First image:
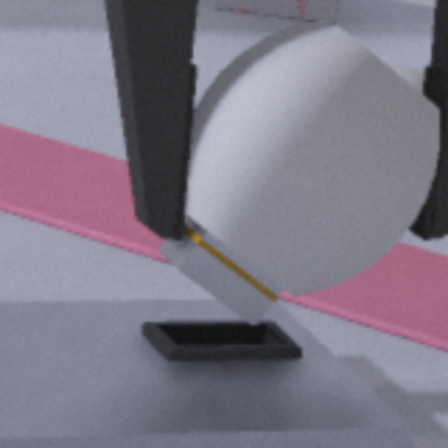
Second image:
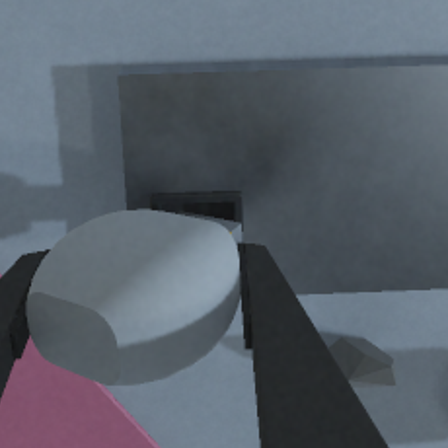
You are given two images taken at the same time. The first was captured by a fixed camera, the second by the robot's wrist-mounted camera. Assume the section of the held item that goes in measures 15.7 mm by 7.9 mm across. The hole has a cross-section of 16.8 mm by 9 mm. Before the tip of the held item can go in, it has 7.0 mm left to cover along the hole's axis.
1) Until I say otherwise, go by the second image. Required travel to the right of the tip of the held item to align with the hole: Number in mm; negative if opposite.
-3

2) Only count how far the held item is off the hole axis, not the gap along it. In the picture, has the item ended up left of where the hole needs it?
No

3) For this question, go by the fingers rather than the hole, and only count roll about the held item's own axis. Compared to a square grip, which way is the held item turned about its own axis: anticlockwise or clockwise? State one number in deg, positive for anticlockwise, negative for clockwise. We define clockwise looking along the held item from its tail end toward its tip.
+4

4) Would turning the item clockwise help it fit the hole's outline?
Yes.

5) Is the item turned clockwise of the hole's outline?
No.

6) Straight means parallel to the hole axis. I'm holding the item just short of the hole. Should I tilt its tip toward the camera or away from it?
Away from the camera.

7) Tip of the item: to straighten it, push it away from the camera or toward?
Away

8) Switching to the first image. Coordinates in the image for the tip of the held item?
(206, 289)

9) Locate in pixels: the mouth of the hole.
(222, 334)

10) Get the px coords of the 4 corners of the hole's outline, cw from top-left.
(156, 324), (266, 323), (288, 344), (176, 345)

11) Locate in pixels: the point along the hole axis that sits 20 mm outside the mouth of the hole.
(237, 199)

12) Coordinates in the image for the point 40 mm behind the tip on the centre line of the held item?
(380, 67)

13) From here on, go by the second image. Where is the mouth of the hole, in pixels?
(197, 221)

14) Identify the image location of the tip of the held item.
(212, 233)

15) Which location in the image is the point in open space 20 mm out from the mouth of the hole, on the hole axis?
(195, 268)

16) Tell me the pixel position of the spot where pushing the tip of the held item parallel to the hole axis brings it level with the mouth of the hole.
(212, 219)

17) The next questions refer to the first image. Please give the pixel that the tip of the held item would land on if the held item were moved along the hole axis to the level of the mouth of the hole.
(200, 335)

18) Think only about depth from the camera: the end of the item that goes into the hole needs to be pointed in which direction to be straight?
Away from the camera

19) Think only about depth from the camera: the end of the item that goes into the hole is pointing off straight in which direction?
Toward the camera
